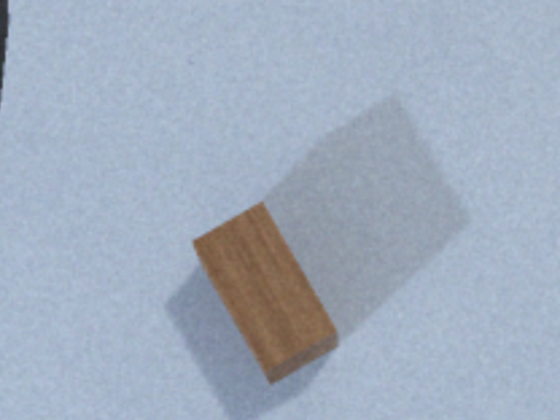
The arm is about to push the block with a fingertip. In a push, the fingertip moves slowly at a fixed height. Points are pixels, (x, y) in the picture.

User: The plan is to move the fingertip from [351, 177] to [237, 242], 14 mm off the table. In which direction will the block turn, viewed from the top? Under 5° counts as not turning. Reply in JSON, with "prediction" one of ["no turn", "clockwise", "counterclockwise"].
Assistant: {"prediction": "counterclockwise"}
